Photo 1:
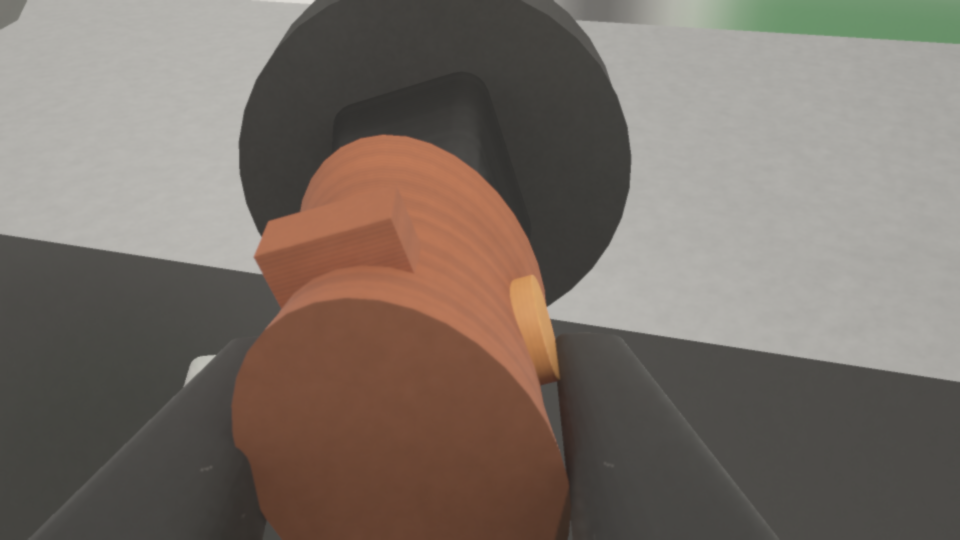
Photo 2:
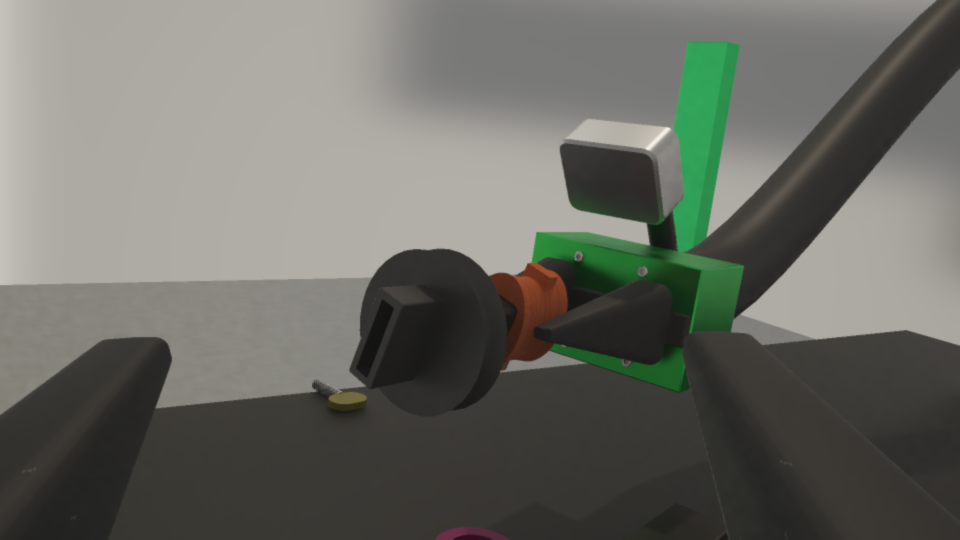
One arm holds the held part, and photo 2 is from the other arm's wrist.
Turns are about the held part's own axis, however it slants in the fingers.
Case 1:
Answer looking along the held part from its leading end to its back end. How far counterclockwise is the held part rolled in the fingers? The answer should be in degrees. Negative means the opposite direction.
-16.9
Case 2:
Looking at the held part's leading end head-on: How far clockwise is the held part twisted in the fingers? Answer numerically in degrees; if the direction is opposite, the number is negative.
16.9
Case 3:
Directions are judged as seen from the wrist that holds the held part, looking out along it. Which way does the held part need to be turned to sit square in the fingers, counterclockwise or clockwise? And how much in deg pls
clockwise, 16.9 deg
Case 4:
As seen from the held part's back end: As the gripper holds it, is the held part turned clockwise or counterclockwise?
counterclockwise
